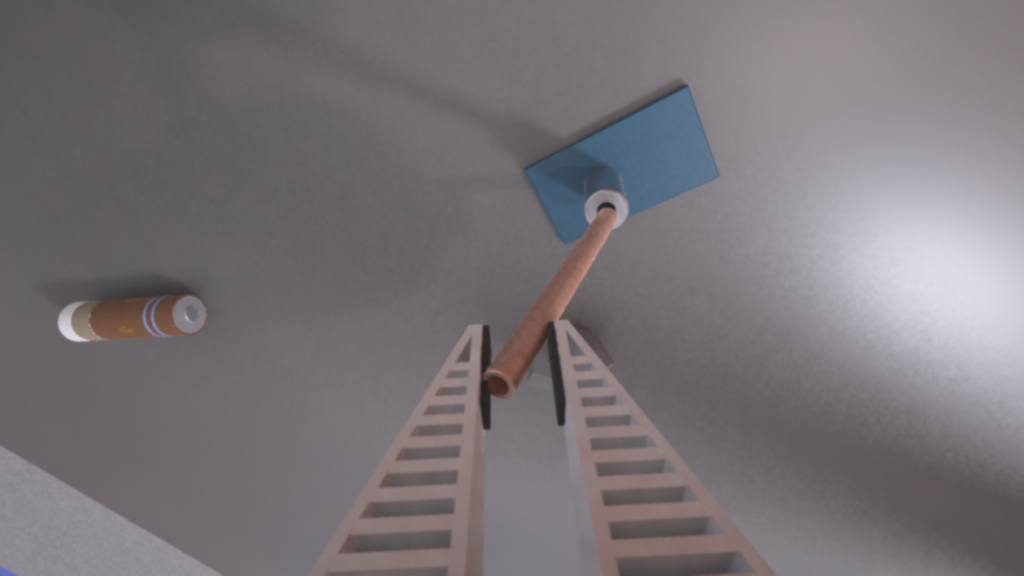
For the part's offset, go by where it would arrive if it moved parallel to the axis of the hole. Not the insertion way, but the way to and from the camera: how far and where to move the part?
1 mm farther from the camera

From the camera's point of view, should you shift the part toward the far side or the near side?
The far side

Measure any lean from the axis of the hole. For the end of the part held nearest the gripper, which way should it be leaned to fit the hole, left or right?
right

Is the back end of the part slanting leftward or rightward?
It slants leftward.

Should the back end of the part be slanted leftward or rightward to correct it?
It should be slanted rightward.
